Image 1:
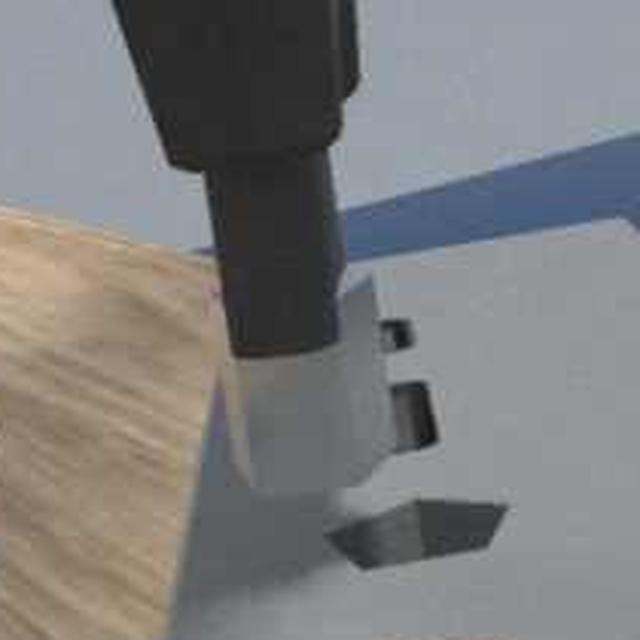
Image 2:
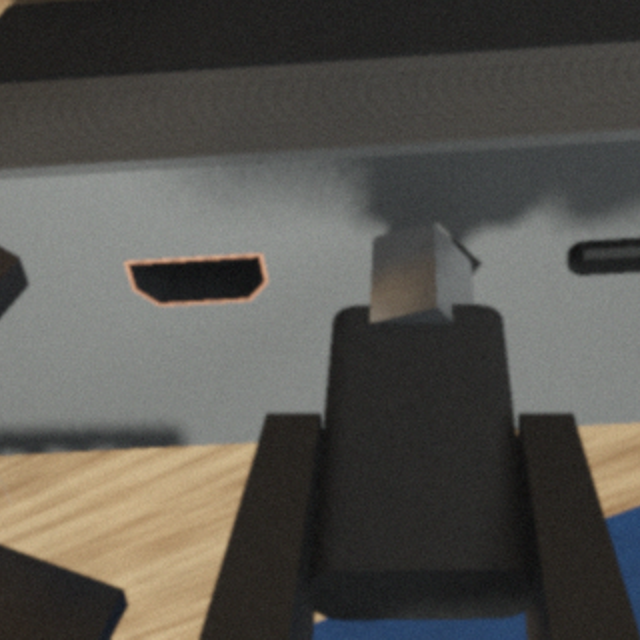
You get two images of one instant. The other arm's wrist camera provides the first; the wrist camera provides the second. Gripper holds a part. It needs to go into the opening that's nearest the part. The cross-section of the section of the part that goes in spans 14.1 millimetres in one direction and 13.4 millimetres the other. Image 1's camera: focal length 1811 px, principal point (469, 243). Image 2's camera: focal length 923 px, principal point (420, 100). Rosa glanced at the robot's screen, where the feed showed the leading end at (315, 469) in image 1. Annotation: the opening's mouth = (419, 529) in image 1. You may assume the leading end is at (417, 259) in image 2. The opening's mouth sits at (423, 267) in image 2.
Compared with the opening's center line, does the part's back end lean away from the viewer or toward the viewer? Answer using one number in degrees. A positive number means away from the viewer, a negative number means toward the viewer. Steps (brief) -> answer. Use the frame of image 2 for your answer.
Leading end at (417, 259)
30 mm back along its center line: (419, 444)
If it were straight, that would be at (417, 439)
The difference has a component of 5.3 px away from the viewer
At about 5.94 px/mm, that's 5.3 / 5.94 = 0.9 mm
Its back end leans asin(0.9 / 30) = 2° that way, so its leading end points toward the viewer
So: 2

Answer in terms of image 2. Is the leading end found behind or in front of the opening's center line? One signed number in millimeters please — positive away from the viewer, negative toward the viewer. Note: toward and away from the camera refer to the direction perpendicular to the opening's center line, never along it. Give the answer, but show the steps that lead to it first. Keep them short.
Image 2: leading end at (417, 259), opening at (423, 267)
Image 1: leading end at (315, 469), opening at (419, 529)
Let g be the gap along the axis, d the offset away from image 2's camera, and s the offset to the right in image 2
s ≈ -0.9 mm
In image 2 it looks -1.2 mm out along the axis: 0.66 g + 0.75 d = -1.2
In image 1 it looks 6.5 mm out along the axis: 0.94 g - 0.02 d + 0.35 s = 6.5
Solving: g = 7.1 mm, d = -7.8 mm
So: -7.8

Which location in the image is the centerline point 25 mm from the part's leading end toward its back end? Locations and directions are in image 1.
(272, 183)

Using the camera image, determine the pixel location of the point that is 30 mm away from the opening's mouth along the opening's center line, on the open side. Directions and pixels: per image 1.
(362, 192)

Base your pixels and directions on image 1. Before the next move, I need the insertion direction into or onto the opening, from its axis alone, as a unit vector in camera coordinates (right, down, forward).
[0.15, 0.97, 0.21]

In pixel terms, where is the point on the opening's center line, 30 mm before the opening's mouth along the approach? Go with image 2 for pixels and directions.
(425, 433)

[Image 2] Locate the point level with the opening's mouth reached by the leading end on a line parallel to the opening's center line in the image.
(417, 226)

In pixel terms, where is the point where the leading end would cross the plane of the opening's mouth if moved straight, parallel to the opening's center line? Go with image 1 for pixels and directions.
(329, 546)

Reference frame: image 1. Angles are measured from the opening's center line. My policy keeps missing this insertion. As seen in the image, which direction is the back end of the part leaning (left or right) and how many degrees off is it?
Right, 2 degrees

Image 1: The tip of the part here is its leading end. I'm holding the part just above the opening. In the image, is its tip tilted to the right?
No

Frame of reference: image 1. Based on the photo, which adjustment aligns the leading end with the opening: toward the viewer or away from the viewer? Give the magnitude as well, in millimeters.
away, 0.1 mm

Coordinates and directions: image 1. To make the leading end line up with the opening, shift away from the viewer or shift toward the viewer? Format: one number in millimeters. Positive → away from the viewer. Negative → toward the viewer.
0.1
